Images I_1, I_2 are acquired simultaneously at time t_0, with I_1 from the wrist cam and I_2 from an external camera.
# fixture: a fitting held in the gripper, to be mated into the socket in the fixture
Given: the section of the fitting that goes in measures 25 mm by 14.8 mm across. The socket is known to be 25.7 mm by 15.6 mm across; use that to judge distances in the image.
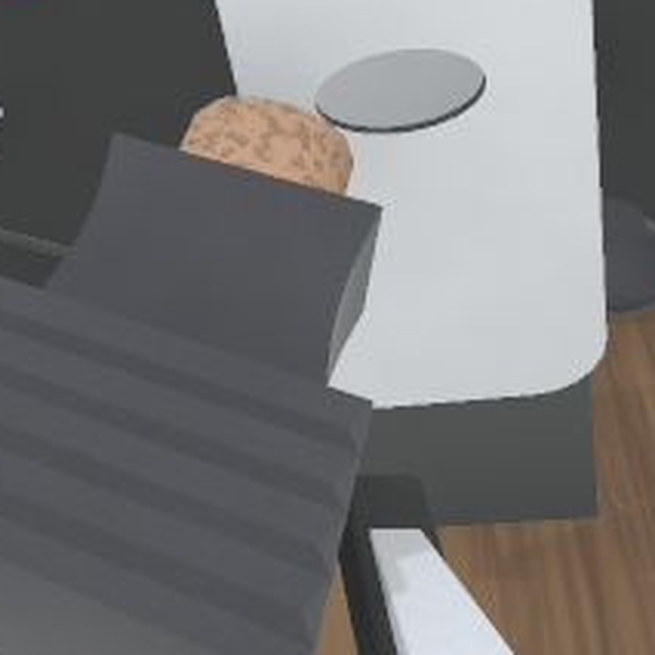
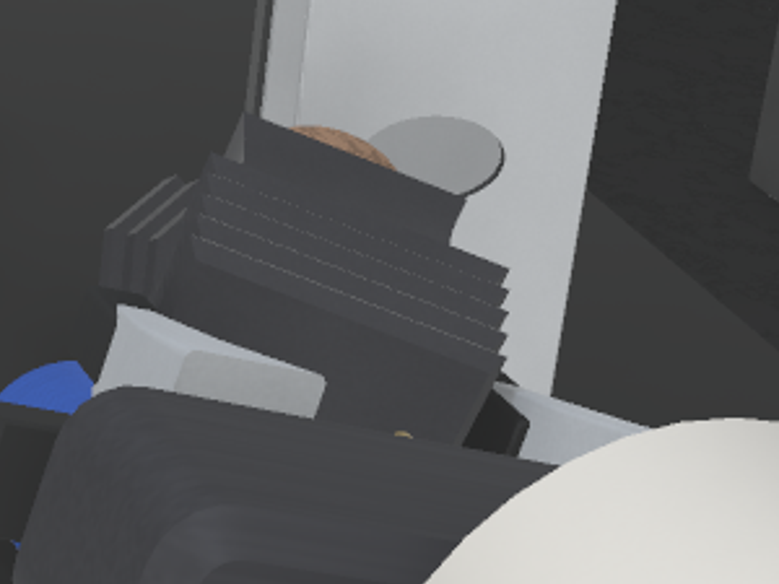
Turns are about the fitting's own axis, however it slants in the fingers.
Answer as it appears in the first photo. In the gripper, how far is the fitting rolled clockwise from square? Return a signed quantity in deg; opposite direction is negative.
-3.4
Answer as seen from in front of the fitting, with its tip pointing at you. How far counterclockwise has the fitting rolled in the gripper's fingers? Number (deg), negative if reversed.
-3.4
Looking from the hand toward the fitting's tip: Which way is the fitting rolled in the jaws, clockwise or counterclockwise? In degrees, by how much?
3.4° counterclockwise
